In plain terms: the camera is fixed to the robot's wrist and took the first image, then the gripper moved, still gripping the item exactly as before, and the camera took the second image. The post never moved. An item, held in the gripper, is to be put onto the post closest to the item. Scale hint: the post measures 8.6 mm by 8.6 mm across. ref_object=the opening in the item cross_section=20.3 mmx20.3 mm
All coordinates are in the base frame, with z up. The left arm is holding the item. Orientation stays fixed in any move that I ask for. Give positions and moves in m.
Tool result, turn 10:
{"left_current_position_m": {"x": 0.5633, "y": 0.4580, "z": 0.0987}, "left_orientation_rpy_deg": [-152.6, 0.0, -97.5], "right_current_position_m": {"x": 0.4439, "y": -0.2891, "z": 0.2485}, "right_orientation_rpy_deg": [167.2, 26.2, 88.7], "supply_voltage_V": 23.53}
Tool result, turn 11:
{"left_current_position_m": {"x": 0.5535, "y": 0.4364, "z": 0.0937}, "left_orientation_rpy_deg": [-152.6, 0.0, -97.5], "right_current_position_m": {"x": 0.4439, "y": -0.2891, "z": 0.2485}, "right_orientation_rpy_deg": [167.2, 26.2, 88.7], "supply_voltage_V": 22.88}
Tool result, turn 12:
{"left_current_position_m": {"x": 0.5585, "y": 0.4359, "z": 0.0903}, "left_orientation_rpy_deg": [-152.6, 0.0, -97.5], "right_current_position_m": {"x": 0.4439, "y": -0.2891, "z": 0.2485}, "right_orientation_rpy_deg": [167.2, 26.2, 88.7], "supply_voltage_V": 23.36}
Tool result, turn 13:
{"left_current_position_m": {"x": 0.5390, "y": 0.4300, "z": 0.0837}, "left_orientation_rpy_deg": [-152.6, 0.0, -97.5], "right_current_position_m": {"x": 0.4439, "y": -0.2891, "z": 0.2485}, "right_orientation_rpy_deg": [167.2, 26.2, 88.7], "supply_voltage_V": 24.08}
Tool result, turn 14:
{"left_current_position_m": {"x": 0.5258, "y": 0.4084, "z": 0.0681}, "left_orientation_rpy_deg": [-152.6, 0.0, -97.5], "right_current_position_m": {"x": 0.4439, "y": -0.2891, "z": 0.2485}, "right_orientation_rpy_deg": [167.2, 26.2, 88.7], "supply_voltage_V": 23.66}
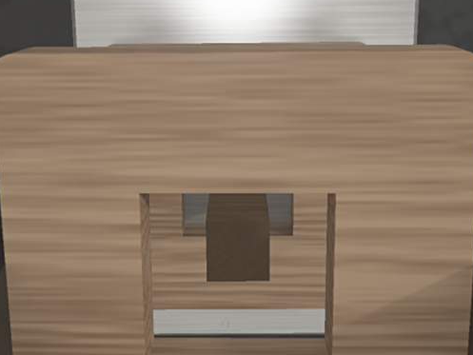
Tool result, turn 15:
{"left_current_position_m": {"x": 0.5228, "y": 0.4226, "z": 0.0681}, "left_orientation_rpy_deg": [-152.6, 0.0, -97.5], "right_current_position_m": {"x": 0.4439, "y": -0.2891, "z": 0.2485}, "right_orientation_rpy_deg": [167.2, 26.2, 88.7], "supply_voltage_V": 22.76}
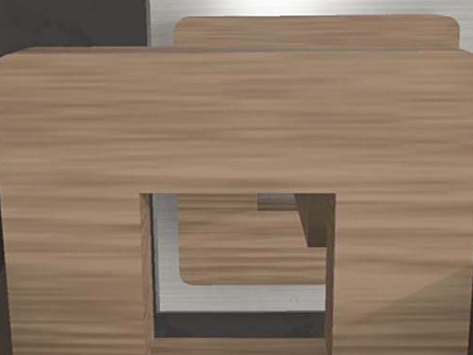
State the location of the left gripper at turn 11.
{"x": 0.5535, "y": 0.4364, "z": 0.0937}
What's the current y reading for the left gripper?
0.4226 m
